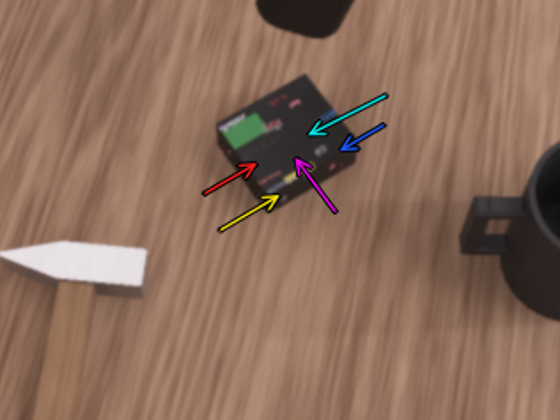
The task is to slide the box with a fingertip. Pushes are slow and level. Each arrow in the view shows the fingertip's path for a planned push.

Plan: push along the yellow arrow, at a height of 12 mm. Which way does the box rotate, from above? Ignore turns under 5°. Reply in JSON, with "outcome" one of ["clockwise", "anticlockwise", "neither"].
{"outcome": "anticlockwise"}
